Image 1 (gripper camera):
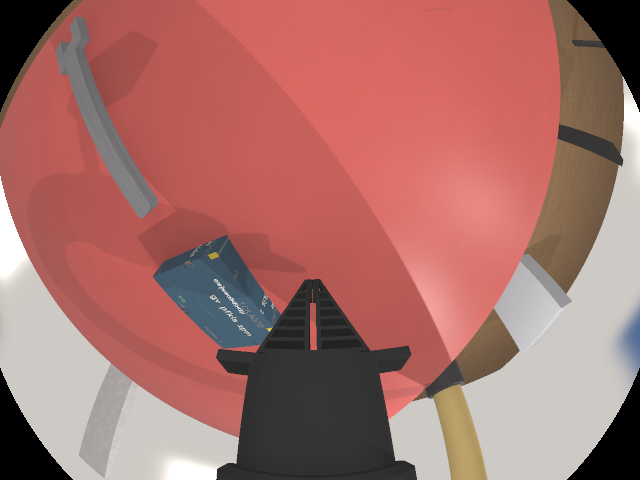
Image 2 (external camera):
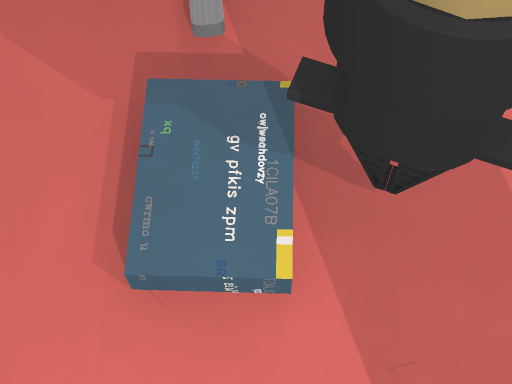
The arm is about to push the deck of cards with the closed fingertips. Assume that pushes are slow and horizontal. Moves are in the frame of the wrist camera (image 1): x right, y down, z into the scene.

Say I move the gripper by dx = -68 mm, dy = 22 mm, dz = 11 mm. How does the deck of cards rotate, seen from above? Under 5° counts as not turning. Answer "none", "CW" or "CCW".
none

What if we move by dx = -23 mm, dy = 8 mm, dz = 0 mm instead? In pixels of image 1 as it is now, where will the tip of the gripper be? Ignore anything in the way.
[278, 292]

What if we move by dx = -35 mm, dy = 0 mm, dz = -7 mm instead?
[258, 282]
